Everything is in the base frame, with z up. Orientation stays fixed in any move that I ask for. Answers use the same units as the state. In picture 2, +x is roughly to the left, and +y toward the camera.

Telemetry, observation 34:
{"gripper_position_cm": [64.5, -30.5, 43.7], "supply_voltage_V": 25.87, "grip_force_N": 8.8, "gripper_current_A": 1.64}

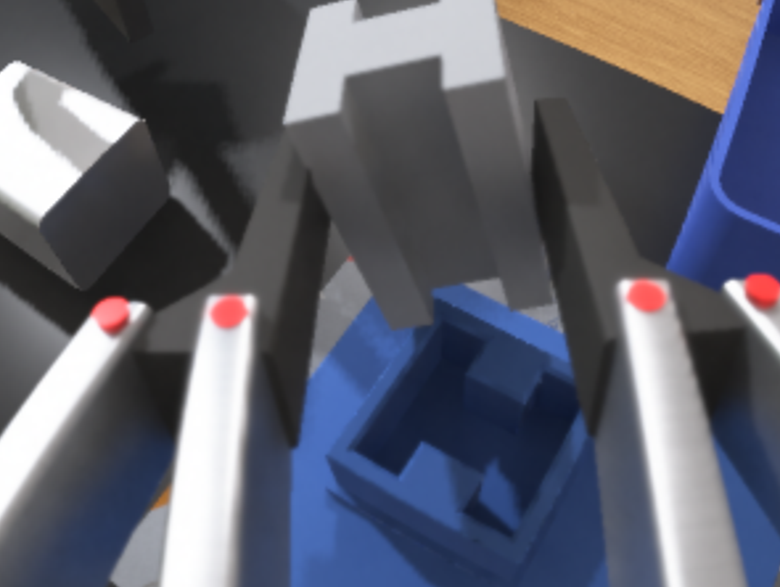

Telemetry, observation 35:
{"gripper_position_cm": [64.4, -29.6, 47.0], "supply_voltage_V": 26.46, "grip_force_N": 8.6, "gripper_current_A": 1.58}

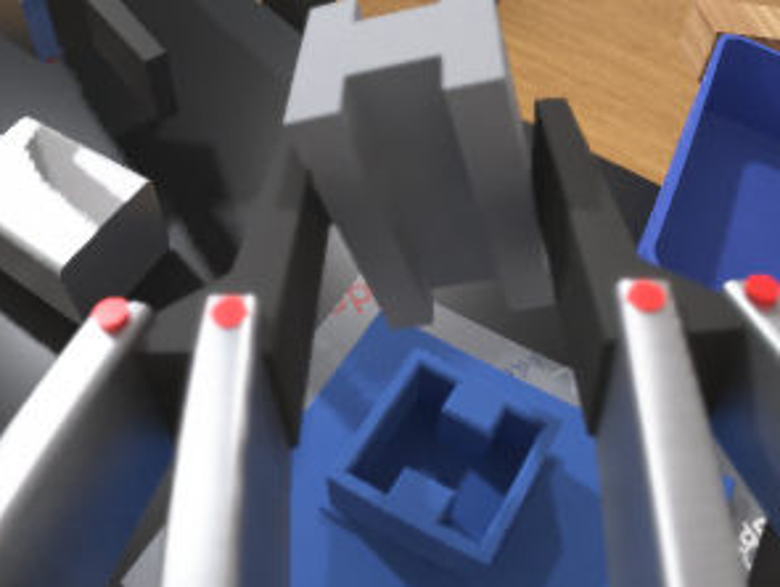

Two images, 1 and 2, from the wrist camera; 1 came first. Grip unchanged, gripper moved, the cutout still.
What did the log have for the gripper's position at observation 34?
[64.5, -30.5, 43.7]
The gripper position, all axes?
[64.4, -29.6, 47.0]
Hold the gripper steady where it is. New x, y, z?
[64.4, -29.6, 47.0]
